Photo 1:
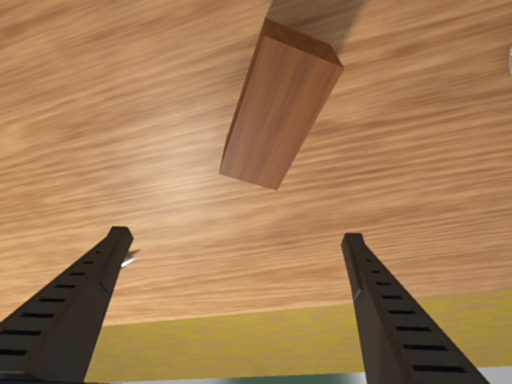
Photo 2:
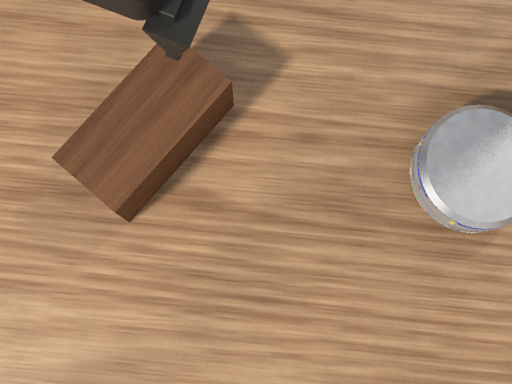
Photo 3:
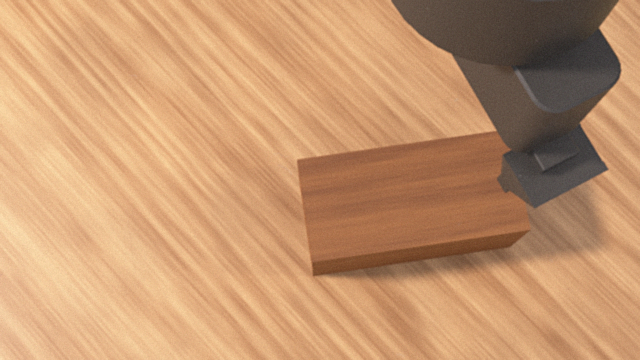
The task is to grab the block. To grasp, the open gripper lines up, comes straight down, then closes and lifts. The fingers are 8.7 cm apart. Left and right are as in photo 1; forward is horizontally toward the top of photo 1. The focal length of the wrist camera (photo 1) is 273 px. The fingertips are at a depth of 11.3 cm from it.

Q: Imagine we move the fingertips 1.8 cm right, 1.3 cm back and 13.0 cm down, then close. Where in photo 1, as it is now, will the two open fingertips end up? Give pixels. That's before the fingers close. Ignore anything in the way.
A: (219, 114) and (329, 117)

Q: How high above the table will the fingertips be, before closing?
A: 3.4 cm

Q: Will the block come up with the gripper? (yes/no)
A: yes
